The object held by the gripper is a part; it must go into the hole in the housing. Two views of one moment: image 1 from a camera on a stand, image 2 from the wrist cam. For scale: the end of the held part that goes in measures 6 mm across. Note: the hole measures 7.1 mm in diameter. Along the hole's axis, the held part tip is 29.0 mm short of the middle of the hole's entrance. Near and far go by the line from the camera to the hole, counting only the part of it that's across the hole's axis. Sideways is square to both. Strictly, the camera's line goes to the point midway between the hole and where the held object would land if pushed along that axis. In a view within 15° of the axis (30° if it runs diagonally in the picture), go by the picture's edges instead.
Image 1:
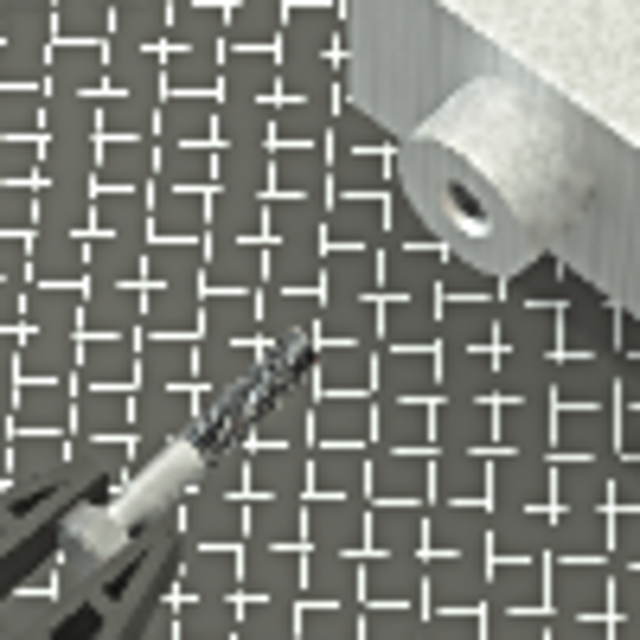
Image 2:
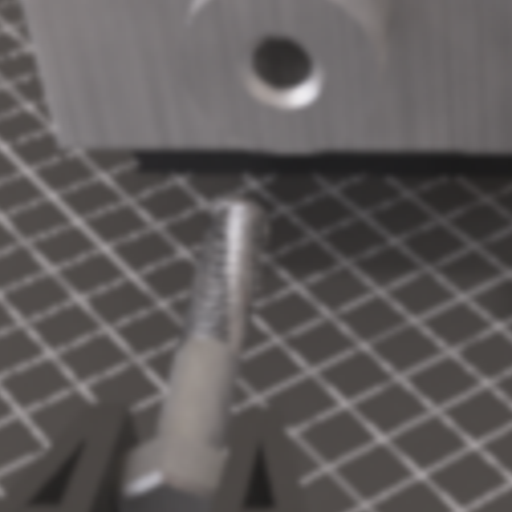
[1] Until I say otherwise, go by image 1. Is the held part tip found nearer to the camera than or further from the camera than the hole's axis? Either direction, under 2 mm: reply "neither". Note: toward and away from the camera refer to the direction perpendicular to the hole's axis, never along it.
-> neither
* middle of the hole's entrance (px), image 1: x=461, y=207
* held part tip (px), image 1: x=306, y=346
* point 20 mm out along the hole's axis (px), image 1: x=355, y=303
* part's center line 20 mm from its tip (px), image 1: x=199, y=447
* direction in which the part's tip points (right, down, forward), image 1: [0.68, -0.66, 0.31]
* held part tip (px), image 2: x=240, y=222
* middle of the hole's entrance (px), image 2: x=280, y=70
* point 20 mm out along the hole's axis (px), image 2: x=253, y=171
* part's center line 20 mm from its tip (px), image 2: x=210, y=350
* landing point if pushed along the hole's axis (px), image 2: x=280, y=71
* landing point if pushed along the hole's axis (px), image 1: x=461, y=207
